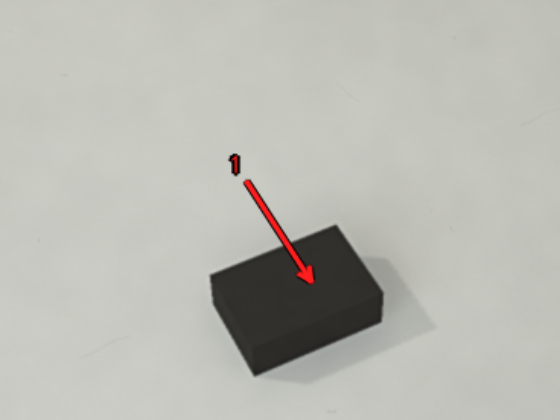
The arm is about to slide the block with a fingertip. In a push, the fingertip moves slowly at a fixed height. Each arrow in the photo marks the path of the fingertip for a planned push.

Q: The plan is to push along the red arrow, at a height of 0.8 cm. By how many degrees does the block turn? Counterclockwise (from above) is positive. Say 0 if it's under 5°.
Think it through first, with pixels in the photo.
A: The push goes from [247, 182] to [311, 281].
In the photo, it goes mostly down.
The center of mass is at [296, 298].
The push's line passes right of the center of mass.
Pushing down, right of the center of mass, turns it clockwise.
Answer: -41
